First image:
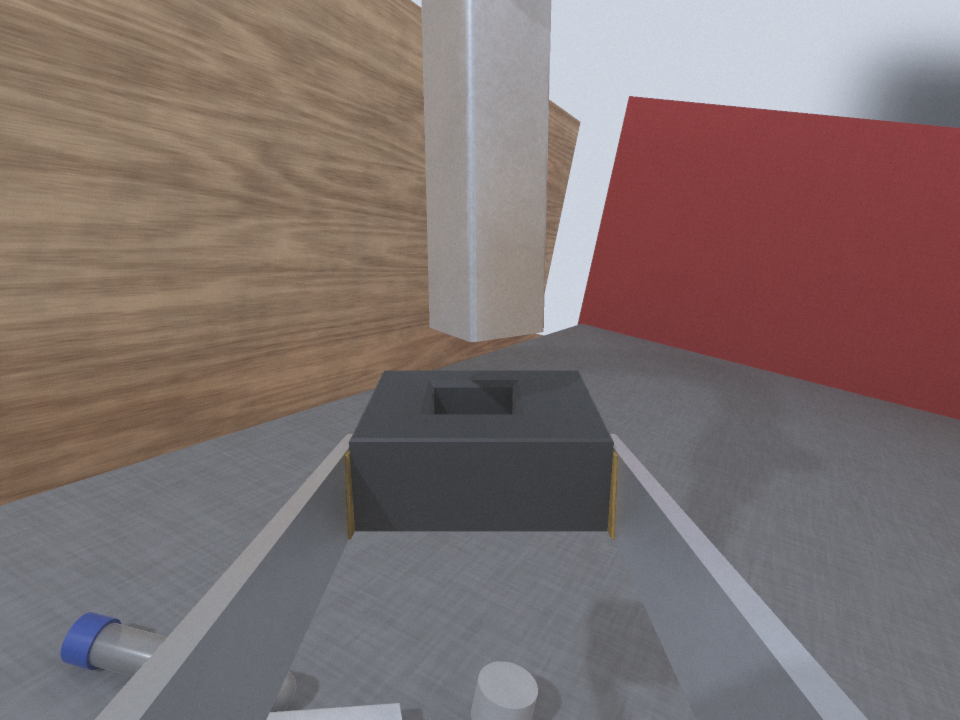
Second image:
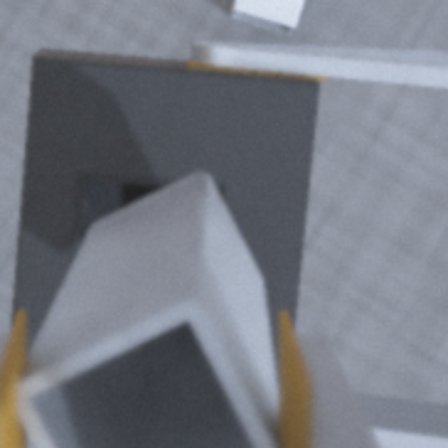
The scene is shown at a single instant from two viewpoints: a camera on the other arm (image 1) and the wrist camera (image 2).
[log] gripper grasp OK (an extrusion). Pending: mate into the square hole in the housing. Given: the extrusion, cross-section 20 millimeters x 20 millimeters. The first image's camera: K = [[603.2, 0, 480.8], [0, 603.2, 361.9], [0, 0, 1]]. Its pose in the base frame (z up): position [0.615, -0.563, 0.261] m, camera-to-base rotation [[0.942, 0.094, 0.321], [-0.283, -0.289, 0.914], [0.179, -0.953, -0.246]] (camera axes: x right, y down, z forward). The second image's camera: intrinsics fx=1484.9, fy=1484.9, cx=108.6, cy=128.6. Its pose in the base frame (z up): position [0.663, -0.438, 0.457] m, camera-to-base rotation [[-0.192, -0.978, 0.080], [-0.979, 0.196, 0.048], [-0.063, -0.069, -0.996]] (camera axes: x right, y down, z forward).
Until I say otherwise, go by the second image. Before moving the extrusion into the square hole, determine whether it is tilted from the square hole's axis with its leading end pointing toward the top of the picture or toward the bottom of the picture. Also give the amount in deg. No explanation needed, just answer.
0°
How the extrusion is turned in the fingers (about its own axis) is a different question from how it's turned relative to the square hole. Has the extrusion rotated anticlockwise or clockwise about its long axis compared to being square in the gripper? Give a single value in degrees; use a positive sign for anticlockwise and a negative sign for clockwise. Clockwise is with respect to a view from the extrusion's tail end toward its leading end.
+27
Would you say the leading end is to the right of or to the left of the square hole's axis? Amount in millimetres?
5 mm right
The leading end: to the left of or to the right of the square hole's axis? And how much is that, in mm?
5 mm right
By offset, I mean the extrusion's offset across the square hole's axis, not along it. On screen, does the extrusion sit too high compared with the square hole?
Yes
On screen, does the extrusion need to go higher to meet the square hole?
No
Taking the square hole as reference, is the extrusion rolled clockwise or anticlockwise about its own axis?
anticlockwise
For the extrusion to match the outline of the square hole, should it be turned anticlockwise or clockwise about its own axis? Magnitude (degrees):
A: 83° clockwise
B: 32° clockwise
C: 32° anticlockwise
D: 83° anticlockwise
B
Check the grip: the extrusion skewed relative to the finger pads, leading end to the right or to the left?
right
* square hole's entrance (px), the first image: (472, 395)
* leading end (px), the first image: (485, 329)
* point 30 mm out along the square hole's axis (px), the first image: (472, 275)
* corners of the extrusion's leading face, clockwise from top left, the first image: (427, 326), (497, 318), (546, 331), (471, 342)
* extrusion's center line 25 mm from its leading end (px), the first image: (485, 218)
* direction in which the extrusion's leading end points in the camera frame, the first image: [0.00, 0.97, 0.26]
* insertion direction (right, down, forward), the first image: [0.00, 0.95, 0.30]
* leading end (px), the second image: (176, 256)
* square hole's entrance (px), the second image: (144, 250)
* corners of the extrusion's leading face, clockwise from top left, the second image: (86, 227), (205, 167), (266, 285), (147, 344)
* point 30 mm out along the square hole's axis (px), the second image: (144, 291)
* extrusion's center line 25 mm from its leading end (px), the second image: (170, 293)
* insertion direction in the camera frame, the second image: [0.03, -0.11, 0.99]
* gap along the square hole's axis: 18 mm
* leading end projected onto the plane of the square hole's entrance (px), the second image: (174, 233)
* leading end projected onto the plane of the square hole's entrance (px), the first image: (485, 402)
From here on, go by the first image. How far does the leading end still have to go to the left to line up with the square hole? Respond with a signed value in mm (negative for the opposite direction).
+3
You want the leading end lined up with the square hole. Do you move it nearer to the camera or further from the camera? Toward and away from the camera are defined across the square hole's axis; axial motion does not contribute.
further
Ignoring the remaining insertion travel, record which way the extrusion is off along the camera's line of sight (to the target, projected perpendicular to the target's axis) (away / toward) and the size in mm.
Toward, 4 mm
